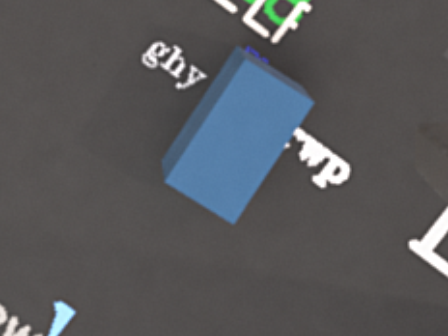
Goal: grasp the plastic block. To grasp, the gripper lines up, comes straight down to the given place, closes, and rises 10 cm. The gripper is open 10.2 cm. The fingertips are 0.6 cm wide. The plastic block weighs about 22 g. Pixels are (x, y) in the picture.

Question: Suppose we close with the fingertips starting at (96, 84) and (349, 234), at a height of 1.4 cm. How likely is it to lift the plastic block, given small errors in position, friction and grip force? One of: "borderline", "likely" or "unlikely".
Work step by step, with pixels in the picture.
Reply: Way in: clear.
The fingers overlap it by 0.3 cm from their tips.
Width at the pads: 2.7 cm
Once gripped, the pads press on it head-on.
Weight: about 22 g
Center of mass: (235, 132), 0.9 cm horizontally from the middle of where it's gripped
The pads can hold that.
Answer: likely
